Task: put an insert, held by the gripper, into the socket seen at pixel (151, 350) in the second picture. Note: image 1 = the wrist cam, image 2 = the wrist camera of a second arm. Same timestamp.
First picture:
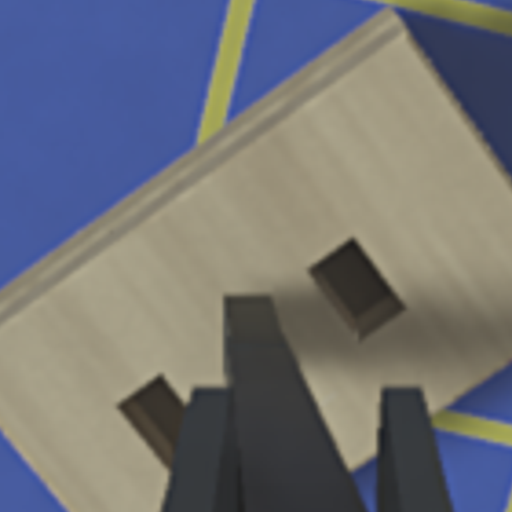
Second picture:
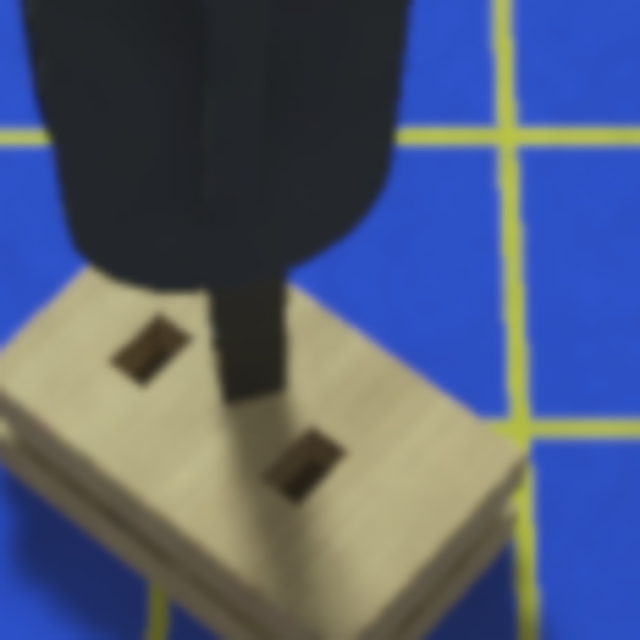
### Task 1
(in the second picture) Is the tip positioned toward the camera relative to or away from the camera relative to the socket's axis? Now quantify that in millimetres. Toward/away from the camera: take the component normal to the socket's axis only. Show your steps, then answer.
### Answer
The second picture: tip at (252, 385), socket at (151, 350)
The first picture: tip at (246, 328), socket at (165, 424)
Let g be the gap along the axis, d the offset away from the second picture's camera, and s the offset to the right in the second picture
s ≈ 8.5 mm
In the second picture it looks -3.8 mm out along the axis: 0.53 g + 0.85 d - 0.03 s = -3.8
In the first picture it looks 5.1 mm across the axis (right is positive): -1.0 d + 0.05 s = 5.1
Solving: g = 0.8 mm, d = -4.7 mm
=> 4.7 mm toward
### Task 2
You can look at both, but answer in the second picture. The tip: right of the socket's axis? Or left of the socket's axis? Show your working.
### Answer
Tip at (252, 385), socket at (151, 350)
Gap along the axis ≈ 0.9 mm
Pushed straight in, it lands at (252, 390)
Its miss has a component of 98.8 px right
Scale that way ≈ 11.69 px/mm
Offset = 98.8 / 11.69 = 8.5 mm
=> right
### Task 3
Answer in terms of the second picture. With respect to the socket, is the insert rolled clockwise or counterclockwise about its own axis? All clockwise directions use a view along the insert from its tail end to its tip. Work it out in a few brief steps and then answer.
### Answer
Across its tip, its midline runs from (225, 391) to (279, 378)
Matched to the socket, that would run from (234, 404) to (270, 366)
So it's rolled about 36° clockwise
=> clockwise
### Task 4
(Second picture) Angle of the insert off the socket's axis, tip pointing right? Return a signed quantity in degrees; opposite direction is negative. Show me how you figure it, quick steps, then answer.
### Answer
Tip at (252, 385)
10 mm back along its center line: (247, 329)
If it were straight, that would be at (250, 321)
The difference has a component of 3.5 px left
At about 12.36 px/mm, that's 3.5 / 12.36 = 0.3 mm
Its tail end leans asin(0.3 / 10) = 2° that way, so its tip points right
=> +2
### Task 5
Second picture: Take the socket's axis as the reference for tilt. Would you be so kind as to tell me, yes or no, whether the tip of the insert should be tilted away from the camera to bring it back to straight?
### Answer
No
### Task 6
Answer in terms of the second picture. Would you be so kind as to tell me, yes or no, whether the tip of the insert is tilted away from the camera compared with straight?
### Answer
Yes
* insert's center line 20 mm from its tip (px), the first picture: (269, 430)
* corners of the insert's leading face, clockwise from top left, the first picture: (227, 298), (264, 297), (264, 357), (227, 359)
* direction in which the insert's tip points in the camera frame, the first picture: [-0.10, -0.36, 0.93]
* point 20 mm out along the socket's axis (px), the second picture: (137, 215)
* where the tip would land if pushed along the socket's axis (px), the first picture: (245, 324)
